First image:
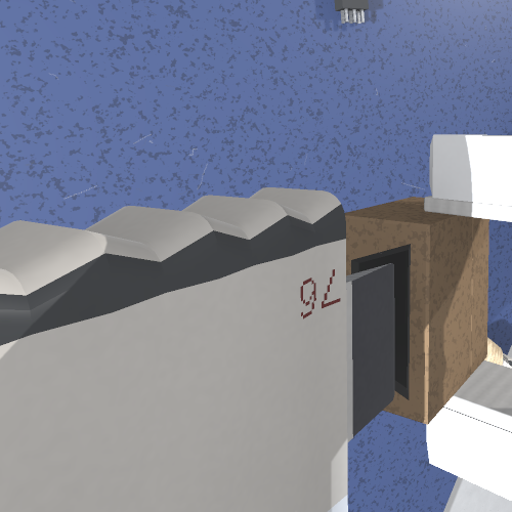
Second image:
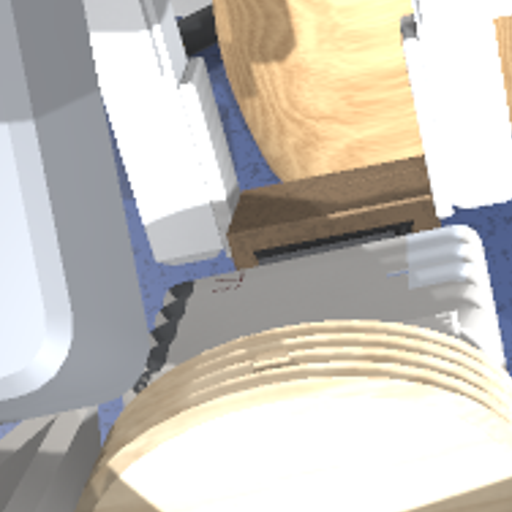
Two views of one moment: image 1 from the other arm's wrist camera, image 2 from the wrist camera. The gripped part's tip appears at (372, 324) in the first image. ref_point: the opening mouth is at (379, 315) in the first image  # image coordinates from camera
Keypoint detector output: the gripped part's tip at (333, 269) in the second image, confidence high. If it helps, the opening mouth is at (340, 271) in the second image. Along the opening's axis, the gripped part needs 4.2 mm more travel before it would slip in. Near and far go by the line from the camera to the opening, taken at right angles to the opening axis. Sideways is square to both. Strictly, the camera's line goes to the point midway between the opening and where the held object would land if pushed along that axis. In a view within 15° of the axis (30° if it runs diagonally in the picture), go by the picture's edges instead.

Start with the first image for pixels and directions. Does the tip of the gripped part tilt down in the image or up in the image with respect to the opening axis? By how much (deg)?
0.0 degrees
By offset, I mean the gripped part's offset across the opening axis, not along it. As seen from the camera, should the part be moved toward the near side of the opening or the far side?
far
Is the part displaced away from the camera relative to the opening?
No
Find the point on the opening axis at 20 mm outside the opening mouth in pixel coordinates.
(278, 377)
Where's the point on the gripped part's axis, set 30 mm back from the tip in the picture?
(166, 453)
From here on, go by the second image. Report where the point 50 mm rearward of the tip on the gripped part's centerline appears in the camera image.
(316, 416)
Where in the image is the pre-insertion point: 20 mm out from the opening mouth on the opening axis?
(335, 319)
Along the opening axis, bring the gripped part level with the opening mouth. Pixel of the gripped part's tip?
(334, 260)
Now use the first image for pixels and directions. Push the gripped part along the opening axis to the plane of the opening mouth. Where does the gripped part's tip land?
(389, 314)
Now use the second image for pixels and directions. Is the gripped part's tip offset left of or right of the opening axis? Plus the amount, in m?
left, 0.001 m
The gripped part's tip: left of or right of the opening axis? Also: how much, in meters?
left, 0.001 m
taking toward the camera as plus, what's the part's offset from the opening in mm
+2 mm
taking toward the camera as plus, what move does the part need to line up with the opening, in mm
-2 mm
